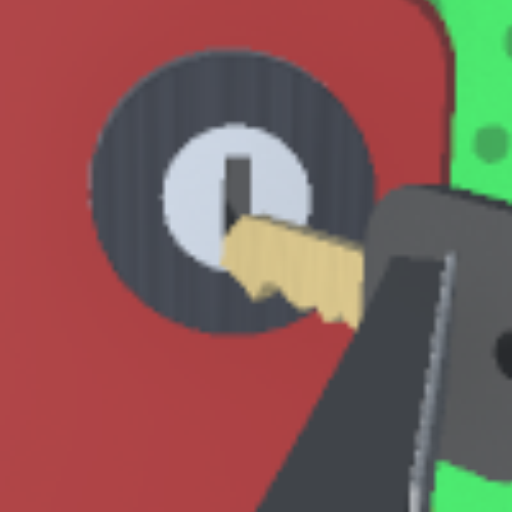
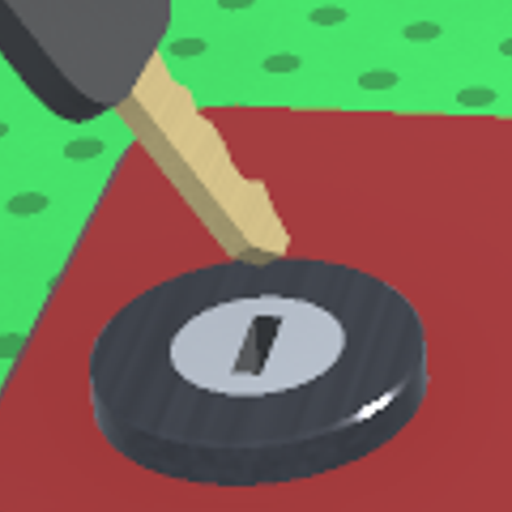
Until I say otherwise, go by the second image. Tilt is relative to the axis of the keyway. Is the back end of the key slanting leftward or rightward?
It slants leftward.

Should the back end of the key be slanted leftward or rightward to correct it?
It should be slanted rightward.

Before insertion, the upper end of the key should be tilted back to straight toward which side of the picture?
Right

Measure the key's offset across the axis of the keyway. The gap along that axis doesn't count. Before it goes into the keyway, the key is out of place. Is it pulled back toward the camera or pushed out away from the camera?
Pushed out

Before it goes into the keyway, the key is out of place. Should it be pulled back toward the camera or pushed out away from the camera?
Pulled back

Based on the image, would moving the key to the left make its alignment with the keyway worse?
No

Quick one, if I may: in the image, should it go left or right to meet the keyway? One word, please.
left

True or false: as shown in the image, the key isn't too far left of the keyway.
True

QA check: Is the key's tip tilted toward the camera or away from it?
The tip is tilted 11° toward the camera.
